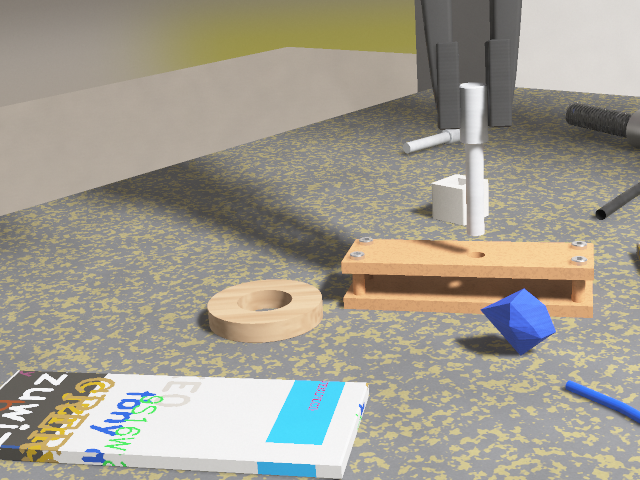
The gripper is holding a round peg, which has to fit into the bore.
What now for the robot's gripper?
It's lined up and straight, so slide it straight in.
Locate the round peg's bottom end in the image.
[475, 233]
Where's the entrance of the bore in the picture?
[476, 254]
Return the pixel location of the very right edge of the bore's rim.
[485, 254]
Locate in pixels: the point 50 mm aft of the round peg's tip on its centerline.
[473, 108]
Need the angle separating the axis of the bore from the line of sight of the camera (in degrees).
70°
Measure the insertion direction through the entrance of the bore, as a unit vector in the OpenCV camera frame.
[0.07, 0.94, 0.32]
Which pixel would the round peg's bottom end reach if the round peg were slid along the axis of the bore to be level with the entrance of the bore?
[475, 254]
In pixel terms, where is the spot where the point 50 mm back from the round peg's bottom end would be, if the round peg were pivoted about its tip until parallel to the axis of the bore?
[473, 108]
